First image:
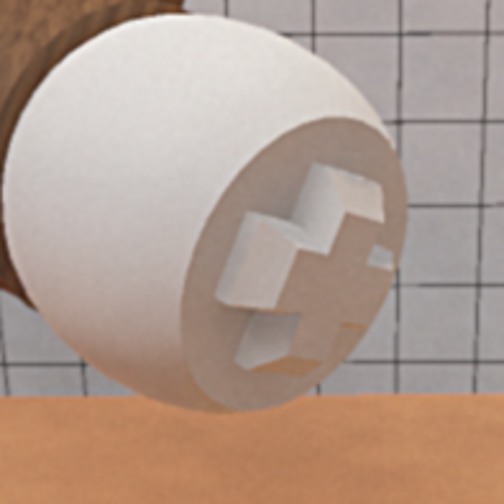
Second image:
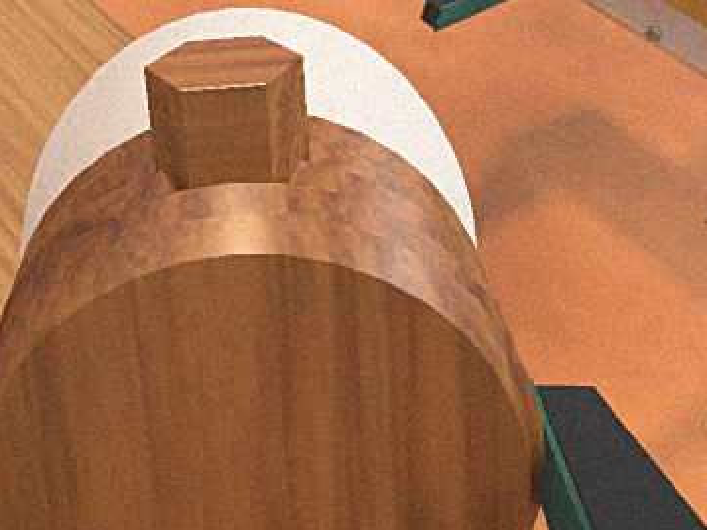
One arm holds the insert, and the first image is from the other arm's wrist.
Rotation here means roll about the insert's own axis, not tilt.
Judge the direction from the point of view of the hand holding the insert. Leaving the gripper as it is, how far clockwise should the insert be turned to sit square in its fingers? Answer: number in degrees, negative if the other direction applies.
+5
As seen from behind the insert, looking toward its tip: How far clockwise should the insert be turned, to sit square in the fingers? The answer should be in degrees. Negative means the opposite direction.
+5
